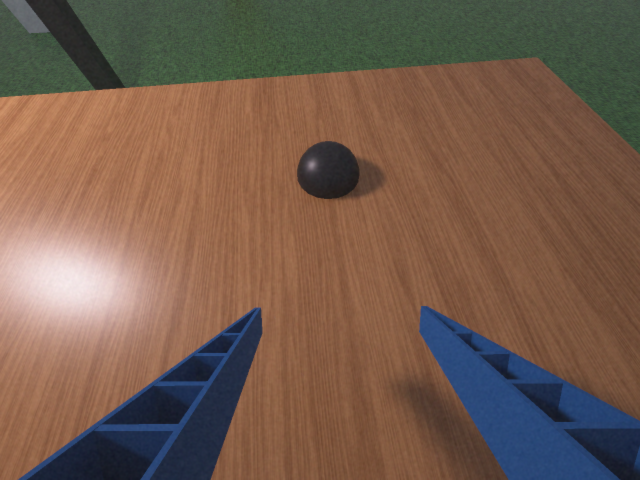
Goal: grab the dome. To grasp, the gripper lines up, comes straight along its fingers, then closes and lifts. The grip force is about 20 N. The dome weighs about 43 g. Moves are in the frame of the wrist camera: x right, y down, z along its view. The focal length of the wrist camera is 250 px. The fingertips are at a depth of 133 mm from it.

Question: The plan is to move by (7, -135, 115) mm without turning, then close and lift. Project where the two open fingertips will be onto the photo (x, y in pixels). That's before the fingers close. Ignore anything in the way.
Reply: (295, 146) and (380, 145)

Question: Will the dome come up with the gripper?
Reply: No.
